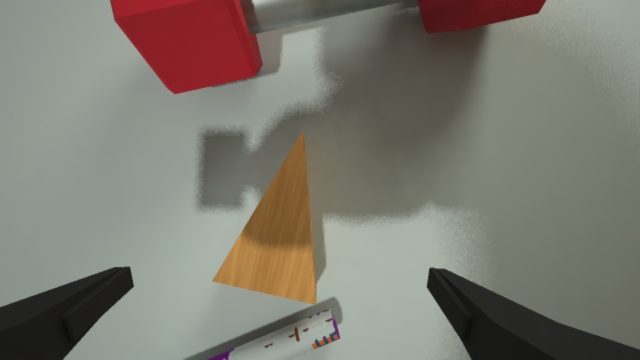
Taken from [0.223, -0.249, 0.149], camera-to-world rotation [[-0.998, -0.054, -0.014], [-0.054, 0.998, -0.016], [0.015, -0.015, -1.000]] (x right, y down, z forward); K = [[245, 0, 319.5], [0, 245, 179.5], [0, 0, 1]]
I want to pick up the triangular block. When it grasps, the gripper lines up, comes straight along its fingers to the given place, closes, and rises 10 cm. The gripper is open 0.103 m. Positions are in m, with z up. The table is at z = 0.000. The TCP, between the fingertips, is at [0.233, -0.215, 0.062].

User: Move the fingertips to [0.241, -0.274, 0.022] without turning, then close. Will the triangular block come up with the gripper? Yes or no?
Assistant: Yes

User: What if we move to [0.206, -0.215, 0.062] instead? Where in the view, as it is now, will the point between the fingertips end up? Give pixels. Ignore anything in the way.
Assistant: [359, 280]

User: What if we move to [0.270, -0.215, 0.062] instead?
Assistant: [174, 271]

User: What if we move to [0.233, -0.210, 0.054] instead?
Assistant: [283, 282]
